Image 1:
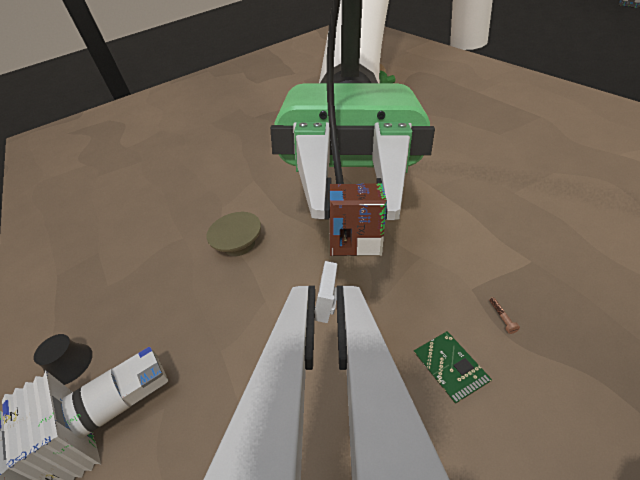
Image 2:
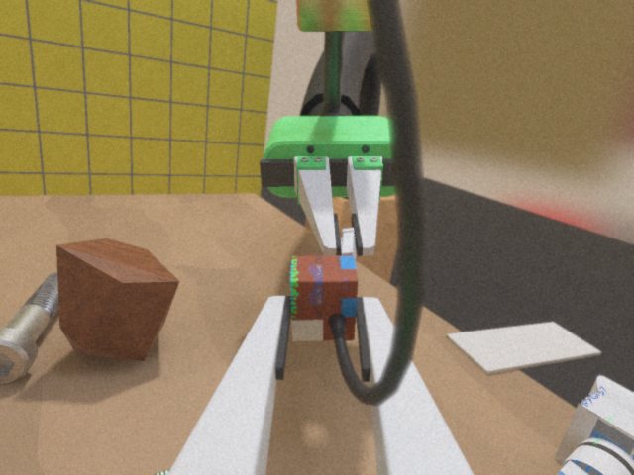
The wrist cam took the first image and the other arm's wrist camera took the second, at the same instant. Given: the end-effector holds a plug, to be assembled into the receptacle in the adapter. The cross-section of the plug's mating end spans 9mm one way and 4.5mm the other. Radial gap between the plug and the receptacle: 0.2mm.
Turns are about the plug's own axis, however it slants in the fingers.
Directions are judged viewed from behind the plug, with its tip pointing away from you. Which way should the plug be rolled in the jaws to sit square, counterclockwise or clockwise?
Counterclockwise
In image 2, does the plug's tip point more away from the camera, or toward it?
Toward
